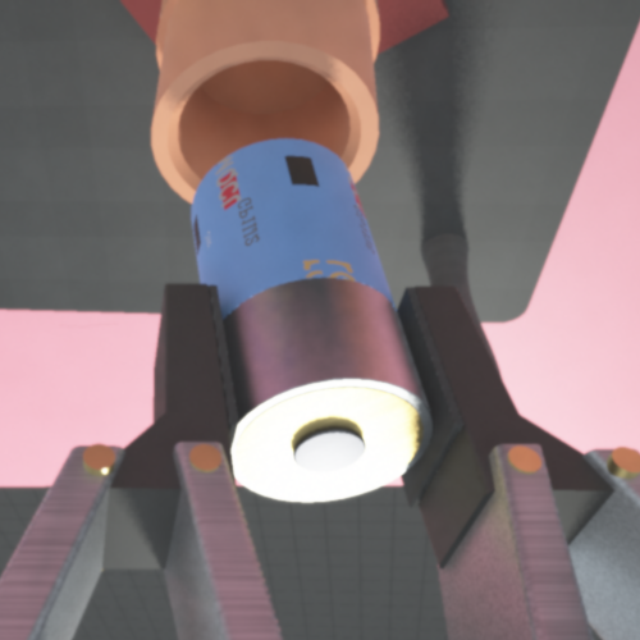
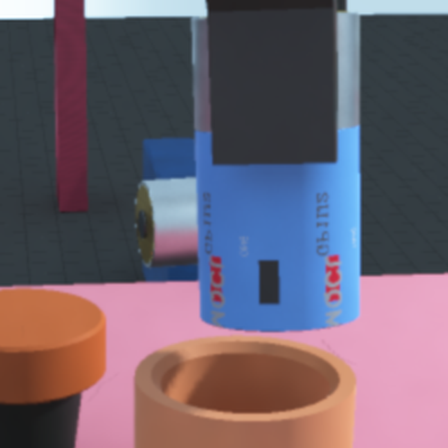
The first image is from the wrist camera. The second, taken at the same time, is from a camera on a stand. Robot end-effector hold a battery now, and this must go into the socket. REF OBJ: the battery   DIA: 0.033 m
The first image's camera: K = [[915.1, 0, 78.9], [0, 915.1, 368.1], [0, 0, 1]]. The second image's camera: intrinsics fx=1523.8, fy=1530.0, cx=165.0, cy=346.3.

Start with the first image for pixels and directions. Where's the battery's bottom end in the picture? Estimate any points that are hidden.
(271, 205)
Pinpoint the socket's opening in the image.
(262, 140)
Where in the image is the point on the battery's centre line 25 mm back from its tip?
(291, 290)
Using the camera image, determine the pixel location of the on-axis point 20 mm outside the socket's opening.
(260, 205)
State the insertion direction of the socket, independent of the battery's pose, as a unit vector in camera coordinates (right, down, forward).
[0.14, -0.79, 0.60]
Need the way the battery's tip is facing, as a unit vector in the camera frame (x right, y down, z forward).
[-0.01, -0.75, 0.66]
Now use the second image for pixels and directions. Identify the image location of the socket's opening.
(245, 375)
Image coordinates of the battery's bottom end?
(279, 316)
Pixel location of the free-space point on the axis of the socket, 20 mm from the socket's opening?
(247, 284)
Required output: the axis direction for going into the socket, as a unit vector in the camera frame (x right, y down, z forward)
[-0.01, 0.93, 0.37]
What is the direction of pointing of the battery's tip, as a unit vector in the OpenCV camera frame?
[0.03, 0.98, 0.21]
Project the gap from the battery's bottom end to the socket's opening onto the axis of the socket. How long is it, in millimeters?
12.2 mm
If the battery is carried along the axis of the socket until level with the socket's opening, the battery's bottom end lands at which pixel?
(277, 371)
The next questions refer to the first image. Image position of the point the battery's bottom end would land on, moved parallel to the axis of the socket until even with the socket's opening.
(272, 166)
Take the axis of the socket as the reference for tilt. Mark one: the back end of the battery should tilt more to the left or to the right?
left
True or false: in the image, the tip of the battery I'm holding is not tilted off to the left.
False
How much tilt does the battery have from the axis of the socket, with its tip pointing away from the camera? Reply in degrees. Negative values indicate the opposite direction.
2
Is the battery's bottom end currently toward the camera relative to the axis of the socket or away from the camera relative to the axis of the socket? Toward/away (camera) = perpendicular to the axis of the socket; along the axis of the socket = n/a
Away
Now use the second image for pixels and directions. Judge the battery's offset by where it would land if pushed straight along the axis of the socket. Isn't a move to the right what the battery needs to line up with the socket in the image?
No
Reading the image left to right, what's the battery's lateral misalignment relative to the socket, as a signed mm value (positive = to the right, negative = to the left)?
+6.8 mm
